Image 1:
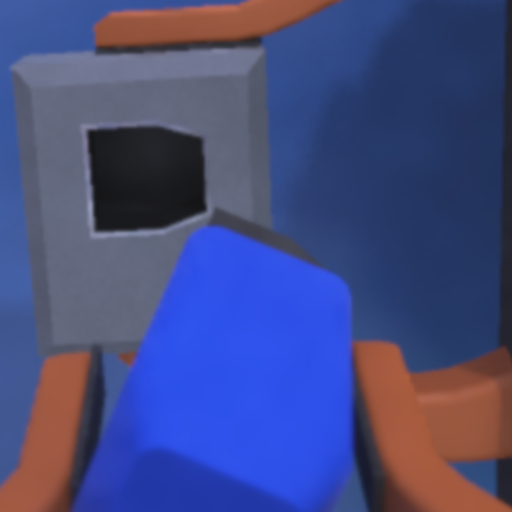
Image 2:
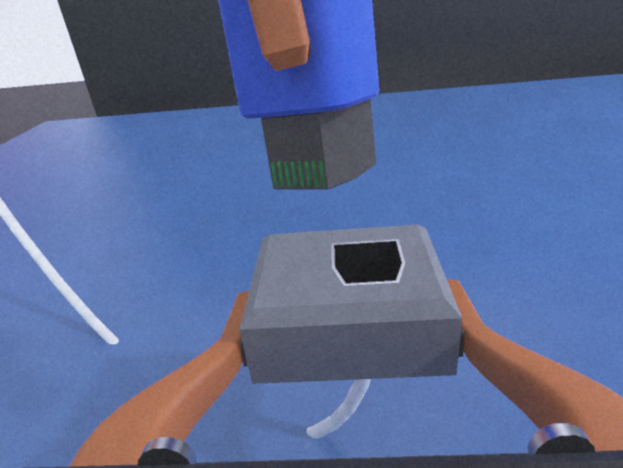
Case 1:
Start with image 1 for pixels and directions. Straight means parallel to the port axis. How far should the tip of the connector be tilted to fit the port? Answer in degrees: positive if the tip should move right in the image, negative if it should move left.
-8°

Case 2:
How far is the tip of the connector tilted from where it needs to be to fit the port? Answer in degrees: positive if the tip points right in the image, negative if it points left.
+8°

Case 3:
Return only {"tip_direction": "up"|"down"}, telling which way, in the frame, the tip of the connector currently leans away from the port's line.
{"tip_direction": "up"}

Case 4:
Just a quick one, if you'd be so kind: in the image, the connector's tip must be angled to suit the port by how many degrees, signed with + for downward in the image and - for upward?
+4°

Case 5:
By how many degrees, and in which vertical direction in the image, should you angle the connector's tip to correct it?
4° down

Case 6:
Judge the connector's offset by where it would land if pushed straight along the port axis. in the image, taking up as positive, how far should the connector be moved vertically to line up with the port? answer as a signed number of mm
+6.3 mm

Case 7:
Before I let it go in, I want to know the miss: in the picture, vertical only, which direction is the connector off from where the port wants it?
Down

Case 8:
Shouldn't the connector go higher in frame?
Yes

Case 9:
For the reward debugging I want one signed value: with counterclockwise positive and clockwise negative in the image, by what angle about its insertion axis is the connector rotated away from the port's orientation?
-25°

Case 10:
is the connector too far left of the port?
no

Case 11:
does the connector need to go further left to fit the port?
yes

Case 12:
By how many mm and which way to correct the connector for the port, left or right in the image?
11.4 mm left
